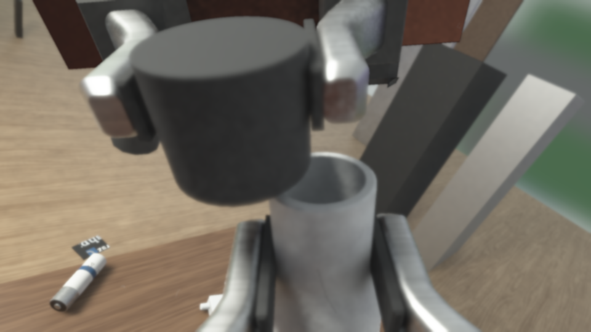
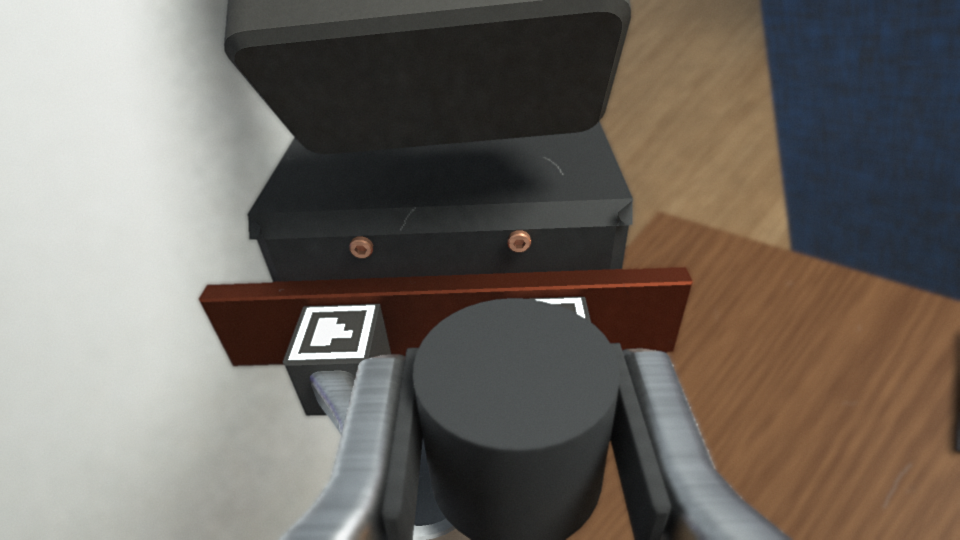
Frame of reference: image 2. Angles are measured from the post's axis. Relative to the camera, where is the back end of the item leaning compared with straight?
Away from the camera
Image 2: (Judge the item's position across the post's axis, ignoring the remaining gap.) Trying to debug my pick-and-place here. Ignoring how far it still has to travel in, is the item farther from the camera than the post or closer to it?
Closer
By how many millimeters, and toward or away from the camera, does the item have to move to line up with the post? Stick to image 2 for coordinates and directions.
3.2 mm away from the camera.
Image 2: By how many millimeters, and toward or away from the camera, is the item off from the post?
3.2 mm toward the camera.
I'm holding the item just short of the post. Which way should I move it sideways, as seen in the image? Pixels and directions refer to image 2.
Left.
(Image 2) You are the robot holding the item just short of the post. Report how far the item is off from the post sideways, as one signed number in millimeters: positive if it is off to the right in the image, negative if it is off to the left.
+13.0 mm
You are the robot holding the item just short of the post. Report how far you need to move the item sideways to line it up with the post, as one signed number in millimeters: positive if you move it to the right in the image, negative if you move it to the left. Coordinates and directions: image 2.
-13.0 mm
